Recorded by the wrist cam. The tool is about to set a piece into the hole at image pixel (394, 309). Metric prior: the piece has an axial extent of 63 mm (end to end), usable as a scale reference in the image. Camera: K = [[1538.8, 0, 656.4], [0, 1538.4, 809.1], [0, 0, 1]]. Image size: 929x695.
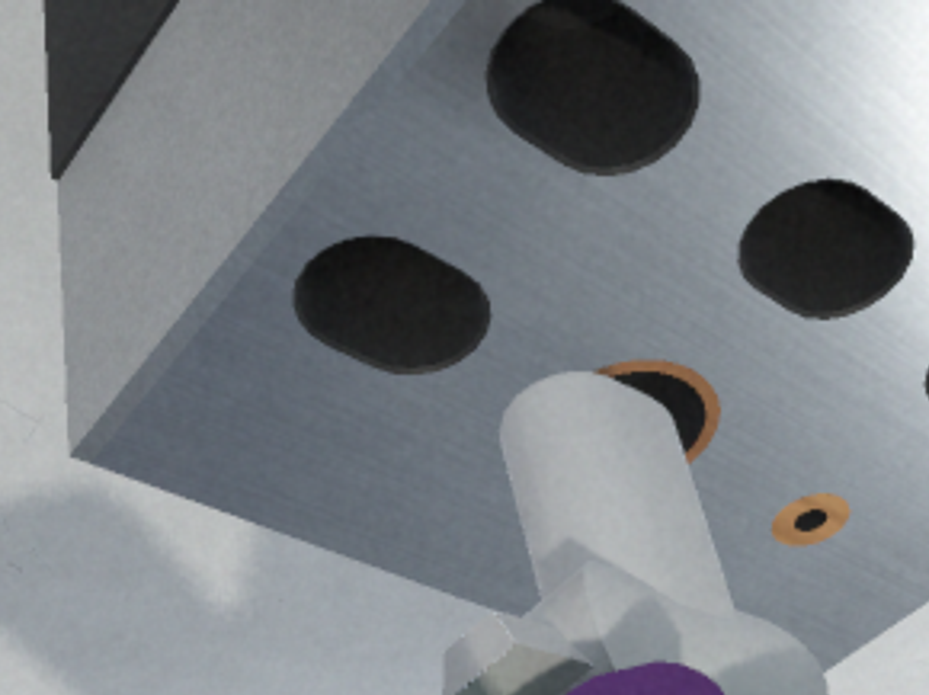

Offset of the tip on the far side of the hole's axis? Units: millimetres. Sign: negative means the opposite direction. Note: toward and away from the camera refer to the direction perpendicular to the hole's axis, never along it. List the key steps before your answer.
Tip at (586, 426), hole at (394, 309)
Gap along the axis ≈ 25.3 mm
Pushed straight in, it lands at (536, 219)
Its miss has a component of 61.5 px towards the camera
Scale that way ≈ 8.25 px/mm
Offset = 61.5 / 8.25 = 7.5 mm
=> -7.5
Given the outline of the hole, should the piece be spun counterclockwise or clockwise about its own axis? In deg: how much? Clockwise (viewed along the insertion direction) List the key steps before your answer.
Across its tip, its midline runs from (545, 463) to (628, 386)
Matched to the hole, that would run from (545, 463) to (629, 387)
So it's rolled about 1° counterclockwise
=> 1° clockwise
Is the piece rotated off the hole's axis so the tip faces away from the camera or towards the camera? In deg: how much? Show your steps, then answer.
If it were straight, the piece would be seen about 49° from end-on
It's seen about 52° from end-on
Its tail end leans 52 - 49 = 3° away from the camera, so its tip points towards the camera
=> 3° towards
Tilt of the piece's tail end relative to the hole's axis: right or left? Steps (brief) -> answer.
Tip at (586, 426)
20 mm back along its center line: (643, 619)
If it were straight, that would be at (632, 616)
The difference has a component of 10.3 px right
At about 12.49 px/mm, that's 10.3 / 12.49 = 0.8 mm
Its tail end leans asin(0.8 / 20) = 2° that way, so its tip points left
=> right
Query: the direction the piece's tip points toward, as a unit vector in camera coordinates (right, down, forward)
[-0.25, -0.88, 0.41]
